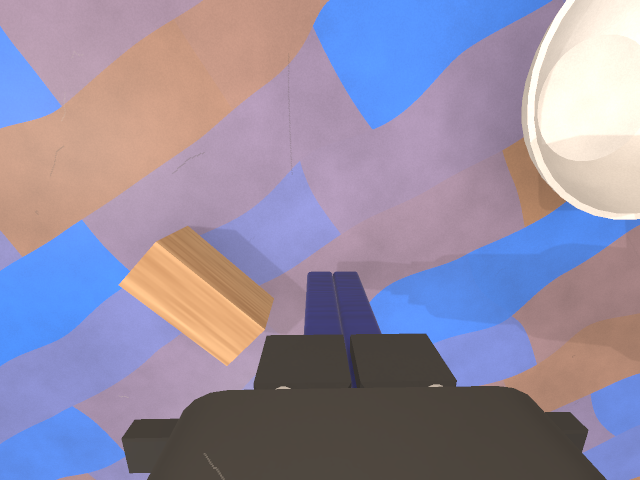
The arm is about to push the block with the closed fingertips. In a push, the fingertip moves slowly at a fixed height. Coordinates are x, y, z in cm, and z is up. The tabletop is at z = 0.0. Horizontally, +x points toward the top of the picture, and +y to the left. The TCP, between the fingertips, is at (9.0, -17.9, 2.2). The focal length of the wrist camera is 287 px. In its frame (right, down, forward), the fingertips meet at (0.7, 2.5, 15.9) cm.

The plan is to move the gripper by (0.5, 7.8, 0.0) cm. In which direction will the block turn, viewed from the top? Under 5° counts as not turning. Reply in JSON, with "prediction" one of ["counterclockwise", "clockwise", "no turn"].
{"prediction": "counterclockwise"}

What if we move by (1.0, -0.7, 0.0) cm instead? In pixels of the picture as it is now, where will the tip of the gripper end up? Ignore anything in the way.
(346, 268)

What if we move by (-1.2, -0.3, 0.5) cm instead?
(338, 309)

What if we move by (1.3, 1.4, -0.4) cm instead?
(307, 261)
